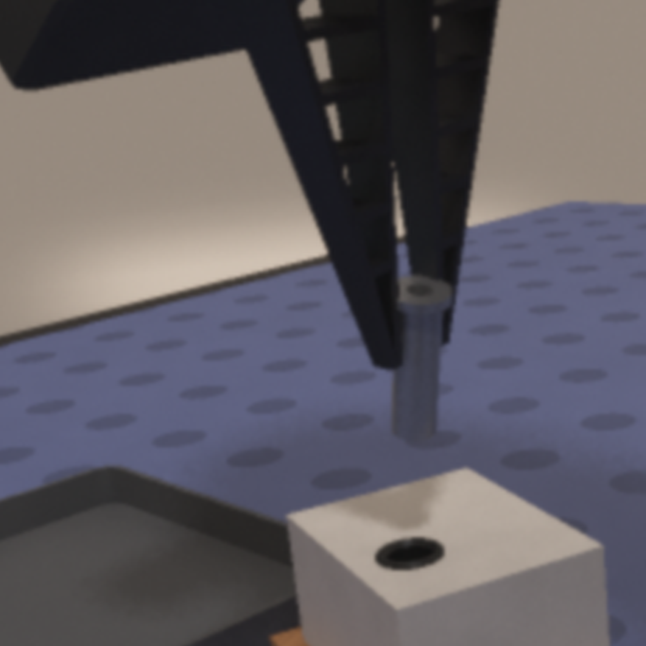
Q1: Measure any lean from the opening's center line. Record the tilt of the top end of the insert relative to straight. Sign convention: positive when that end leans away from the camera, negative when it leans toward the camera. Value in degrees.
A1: -15°
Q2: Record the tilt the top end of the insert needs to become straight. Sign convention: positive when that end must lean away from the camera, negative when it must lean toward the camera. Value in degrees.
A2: 15°
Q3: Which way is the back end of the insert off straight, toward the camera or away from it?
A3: Toward the camera, by 15°.
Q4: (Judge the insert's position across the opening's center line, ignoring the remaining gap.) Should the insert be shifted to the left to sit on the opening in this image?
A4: Yes
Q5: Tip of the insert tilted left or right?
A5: Left
